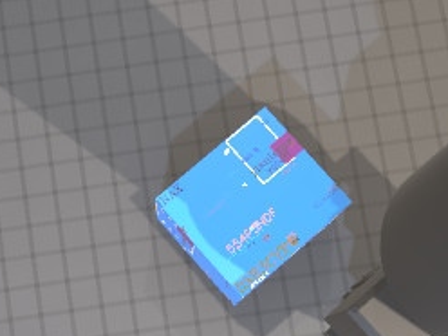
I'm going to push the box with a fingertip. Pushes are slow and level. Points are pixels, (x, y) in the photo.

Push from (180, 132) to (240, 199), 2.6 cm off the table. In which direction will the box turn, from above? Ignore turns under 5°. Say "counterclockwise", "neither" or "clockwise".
neither
